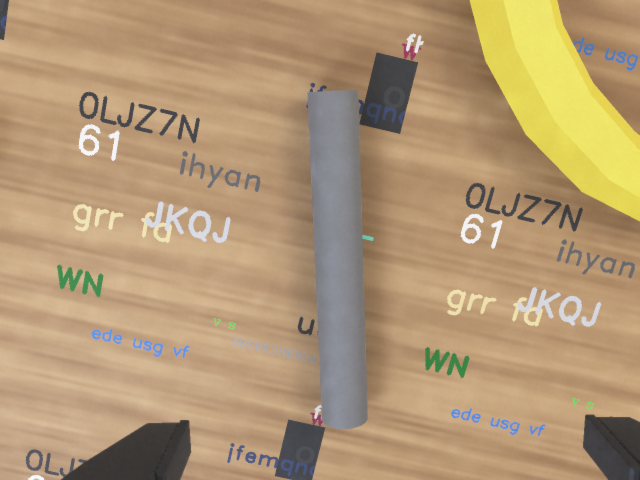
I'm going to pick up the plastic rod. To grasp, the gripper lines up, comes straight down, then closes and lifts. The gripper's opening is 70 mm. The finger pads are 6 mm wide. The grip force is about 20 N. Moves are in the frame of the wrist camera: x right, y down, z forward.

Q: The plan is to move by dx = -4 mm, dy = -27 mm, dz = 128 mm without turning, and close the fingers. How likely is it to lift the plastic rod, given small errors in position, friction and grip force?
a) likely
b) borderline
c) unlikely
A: b

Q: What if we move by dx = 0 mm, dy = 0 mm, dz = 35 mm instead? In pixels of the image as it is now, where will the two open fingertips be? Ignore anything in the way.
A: (221, 388) and (519, 384)

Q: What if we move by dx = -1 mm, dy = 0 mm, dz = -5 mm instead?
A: (180, 445) and (593, 440)
